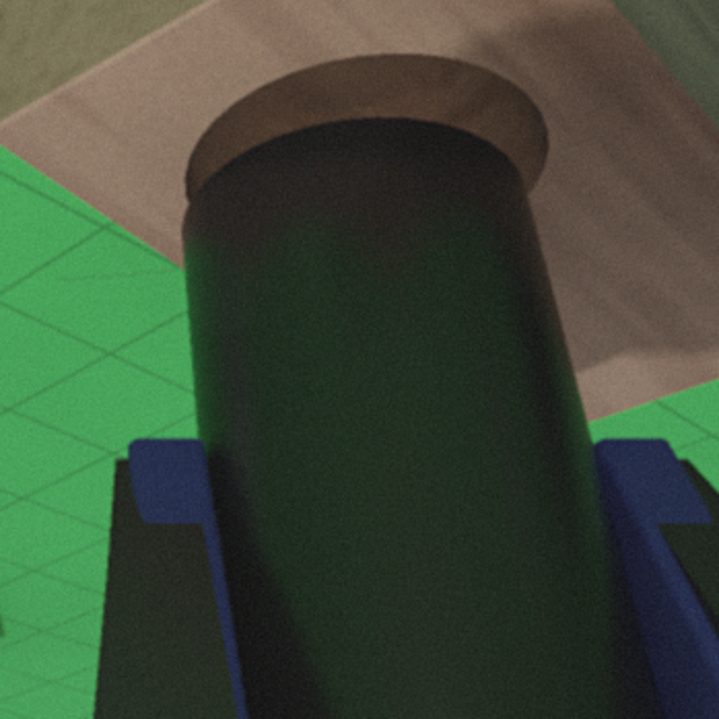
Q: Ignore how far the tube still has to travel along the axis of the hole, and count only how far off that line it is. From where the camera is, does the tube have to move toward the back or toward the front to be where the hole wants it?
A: front
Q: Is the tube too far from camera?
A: Yes
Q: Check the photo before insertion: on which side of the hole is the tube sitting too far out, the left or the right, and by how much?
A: The left, 2 mm
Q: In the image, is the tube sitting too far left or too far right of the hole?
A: Left
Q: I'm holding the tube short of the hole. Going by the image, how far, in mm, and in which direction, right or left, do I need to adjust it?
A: 2 mm, right
